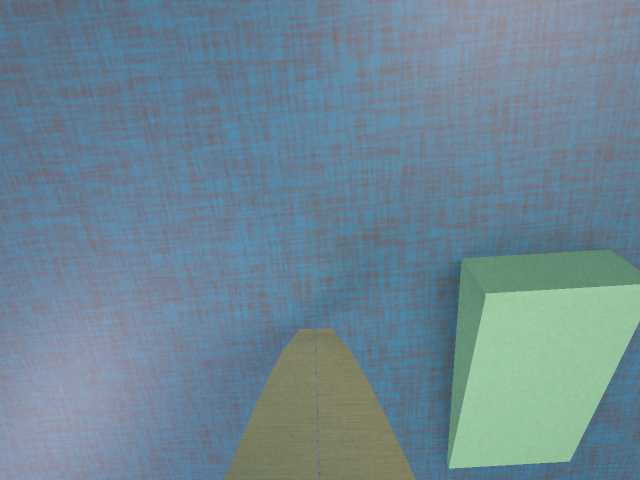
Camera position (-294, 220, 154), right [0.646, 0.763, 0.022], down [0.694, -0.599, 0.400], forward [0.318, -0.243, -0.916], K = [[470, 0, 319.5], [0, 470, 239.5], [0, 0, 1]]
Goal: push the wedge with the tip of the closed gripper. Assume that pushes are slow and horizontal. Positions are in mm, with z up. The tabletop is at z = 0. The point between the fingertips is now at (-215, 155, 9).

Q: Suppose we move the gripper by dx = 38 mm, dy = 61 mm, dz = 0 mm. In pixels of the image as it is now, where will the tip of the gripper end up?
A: (510, 310)

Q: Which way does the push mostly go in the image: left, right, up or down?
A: right

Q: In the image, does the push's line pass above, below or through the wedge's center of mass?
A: Above it

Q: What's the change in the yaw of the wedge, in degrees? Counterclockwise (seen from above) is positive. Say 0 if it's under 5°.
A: -22
